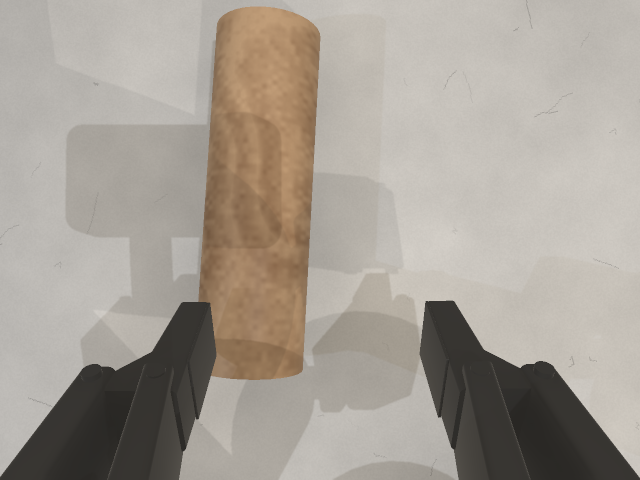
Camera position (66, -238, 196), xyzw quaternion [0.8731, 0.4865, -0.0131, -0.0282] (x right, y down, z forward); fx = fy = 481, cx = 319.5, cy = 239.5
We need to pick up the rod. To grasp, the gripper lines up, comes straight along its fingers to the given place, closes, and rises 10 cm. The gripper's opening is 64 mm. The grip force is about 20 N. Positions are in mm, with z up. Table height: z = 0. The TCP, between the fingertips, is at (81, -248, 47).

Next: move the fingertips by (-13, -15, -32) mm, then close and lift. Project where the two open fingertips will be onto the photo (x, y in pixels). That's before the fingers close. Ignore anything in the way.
(180, 310) and (352, 309)

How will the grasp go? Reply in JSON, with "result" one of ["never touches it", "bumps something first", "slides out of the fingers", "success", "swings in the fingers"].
{"result": "success"}
